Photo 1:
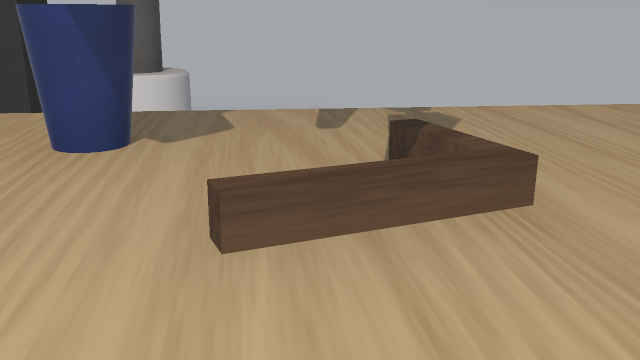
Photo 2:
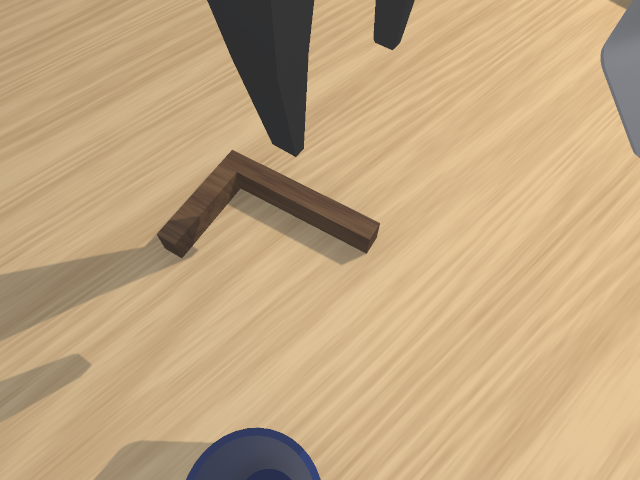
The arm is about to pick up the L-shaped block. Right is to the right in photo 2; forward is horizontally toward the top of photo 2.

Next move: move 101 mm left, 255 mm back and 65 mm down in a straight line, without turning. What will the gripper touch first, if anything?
The cup
